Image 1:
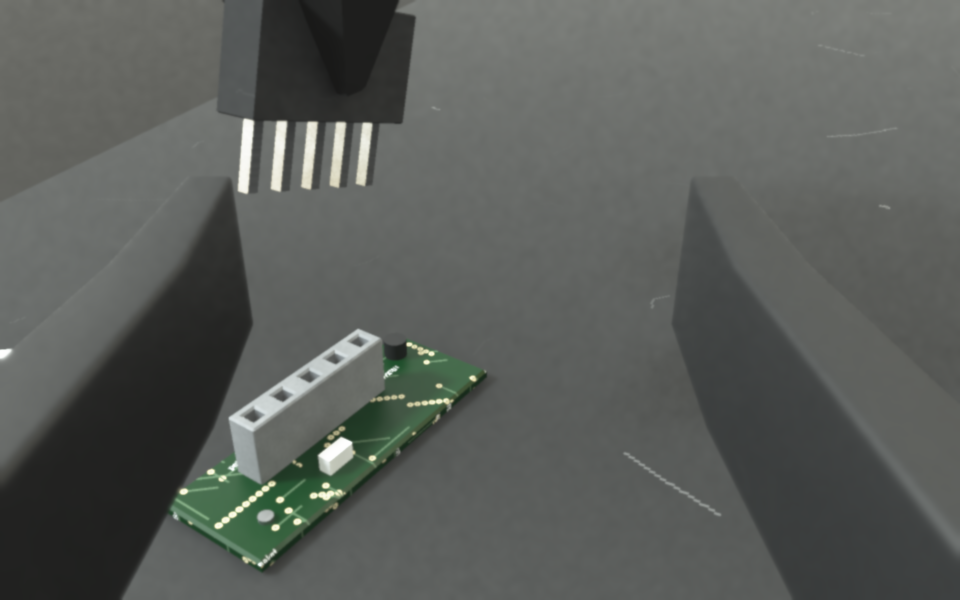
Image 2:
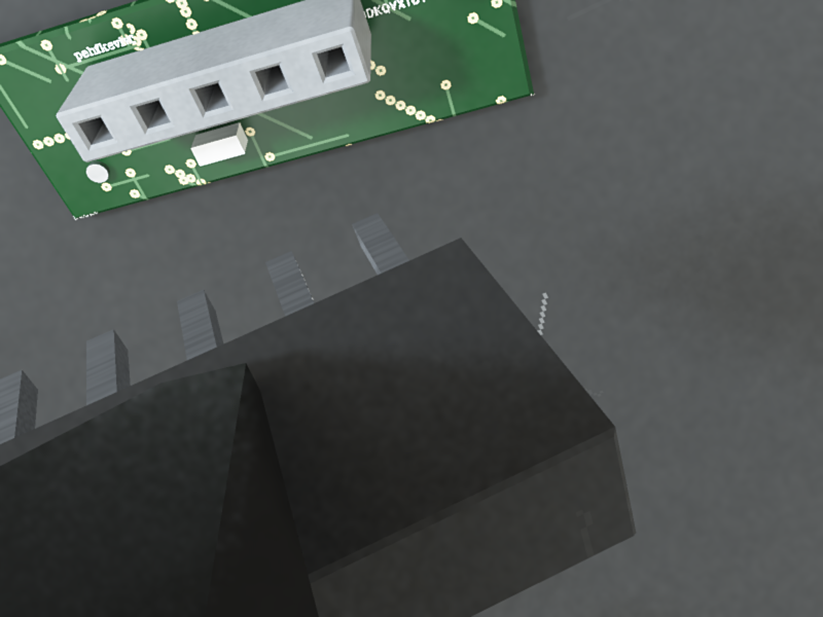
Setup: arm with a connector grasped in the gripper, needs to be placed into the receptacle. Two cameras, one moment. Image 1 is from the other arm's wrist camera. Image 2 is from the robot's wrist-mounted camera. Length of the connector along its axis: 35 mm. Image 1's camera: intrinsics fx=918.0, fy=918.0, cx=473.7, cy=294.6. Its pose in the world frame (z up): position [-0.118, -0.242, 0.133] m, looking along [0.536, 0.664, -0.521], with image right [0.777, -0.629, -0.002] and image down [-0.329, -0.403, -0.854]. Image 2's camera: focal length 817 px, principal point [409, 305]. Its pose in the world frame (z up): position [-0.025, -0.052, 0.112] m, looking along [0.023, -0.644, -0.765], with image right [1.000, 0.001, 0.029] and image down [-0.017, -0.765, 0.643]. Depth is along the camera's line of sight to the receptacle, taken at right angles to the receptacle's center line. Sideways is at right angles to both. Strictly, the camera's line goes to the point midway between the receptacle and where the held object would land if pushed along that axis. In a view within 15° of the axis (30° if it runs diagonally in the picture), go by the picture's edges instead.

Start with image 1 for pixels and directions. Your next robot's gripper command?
Swing the connector's back end 12° left and 14° toward the camera, pivoting on its leading end. Shift the connector 4.2 mm left and 3.5 mm toward the camera. Then guide it straight in.
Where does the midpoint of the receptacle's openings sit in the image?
[309, 374]
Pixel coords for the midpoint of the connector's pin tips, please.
[310, 188]
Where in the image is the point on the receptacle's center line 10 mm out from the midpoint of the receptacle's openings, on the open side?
[305, 335]
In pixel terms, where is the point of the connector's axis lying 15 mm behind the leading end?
[318, 109]
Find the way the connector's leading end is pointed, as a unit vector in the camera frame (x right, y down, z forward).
[-0.15, 0.95, 0.26]
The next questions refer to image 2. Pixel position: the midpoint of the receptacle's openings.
[211, 99]
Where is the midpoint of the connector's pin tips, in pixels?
[196, 306]
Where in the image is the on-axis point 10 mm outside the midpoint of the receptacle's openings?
[197, 138]
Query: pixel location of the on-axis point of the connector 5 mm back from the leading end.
[203, 338]
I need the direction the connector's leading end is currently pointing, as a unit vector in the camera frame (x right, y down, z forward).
[-0.31, -0.51, 0.80]
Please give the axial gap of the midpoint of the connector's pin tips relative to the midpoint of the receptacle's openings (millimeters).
41.4
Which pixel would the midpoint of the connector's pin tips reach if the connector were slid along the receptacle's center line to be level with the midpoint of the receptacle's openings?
[253, 89]
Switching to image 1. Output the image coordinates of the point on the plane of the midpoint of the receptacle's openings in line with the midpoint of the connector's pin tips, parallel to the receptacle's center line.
[328, 363]
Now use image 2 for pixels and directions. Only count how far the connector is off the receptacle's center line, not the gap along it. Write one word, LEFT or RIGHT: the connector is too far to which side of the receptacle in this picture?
RIGHT
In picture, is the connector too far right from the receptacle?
Yes
